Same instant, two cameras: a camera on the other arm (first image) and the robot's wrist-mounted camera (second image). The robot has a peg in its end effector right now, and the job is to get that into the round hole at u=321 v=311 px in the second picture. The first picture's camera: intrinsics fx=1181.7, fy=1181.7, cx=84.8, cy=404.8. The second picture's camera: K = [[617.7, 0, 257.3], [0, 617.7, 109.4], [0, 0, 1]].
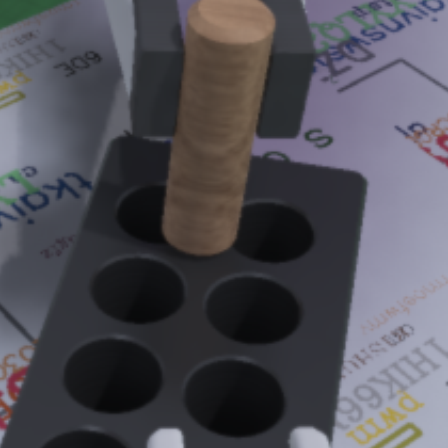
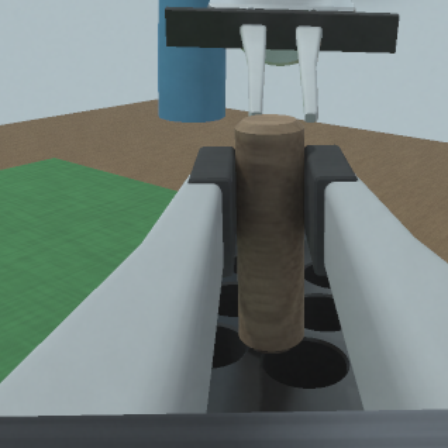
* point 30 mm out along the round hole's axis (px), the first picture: [144, 174]
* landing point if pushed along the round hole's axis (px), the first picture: [198, 236]
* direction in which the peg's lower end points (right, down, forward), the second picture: [0.01, 0.98, 0.18]
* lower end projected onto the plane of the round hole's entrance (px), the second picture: [271, 340]
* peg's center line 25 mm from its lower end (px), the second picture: [270, 242]
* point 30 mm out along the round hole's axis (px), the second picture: [326, 204]
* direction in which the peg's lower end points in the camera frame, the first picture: [-0.04, 0.63, 0.77]
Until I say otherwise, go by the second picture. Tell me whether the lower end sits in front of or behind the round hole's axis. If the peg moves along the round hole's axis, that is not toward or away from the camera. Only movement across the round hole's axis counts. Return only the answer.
in front
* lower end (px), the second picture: [271, 339]
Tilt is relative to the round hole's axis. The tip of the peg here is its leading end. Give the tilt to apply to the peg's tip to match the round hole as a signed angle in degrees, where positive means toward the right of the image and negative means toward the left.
-2°
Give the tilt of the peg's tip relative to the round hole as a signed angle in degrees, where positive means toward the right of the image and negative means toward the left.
+2°
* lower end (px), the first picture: [198, 235]
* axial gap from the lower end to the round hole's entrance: 0.4 mm
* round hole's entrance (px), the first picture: [138, 287]
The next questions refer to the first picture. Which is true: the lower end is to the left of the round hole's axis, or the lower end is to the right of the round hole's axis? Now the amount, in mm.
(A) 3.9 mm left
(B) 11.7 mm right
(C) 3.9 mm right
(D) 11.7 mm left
B
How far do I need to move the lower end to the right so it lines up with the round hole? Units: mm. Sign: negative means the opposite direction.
-11.7
